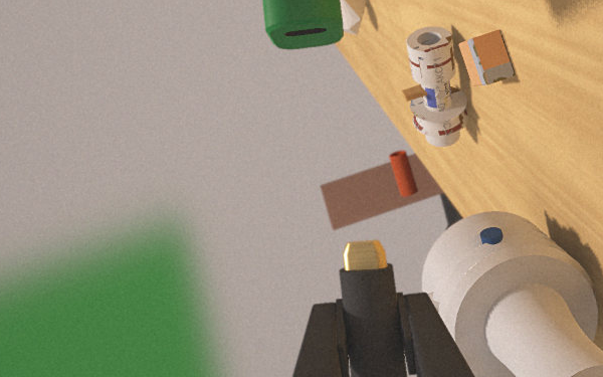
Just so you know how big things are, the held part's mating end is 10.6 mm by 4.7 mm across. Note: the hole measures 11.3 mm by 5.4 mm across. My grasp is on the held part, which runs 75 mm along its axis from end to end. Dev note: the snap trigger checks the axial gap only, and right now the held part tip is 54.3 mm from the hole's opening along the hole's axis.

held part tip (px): (362, 241)
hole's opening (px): (305, 32)
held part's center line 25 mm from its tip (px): (376, 352)
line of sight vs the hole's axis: 75°
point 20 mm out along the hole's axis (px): (313, 106)
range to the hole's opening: 14.7 cm
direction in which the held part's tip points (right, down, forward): [-0.11, -0.98, 0.18]
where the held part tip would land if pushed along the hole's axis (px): (336, 25)
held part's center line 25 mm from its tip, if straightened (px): (376, 352)
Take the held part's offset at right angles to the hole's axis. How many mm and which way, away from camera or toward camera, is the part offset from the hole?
2.8 mm toward the camera.
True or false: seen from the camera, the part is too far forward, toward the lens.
True
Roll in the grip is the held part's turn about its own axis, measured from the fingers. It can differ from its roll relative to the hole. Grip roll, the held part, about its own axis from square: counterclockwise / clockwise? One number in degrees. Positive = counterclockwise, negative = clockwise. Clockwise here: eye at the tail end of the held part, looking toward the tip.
20
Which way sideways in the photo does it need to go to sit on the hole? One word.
left
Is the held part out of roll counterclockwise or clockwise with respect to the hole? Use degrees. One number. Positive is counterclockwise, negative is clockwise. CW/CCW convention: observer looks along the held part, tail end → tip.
20
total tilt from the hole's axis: 0°
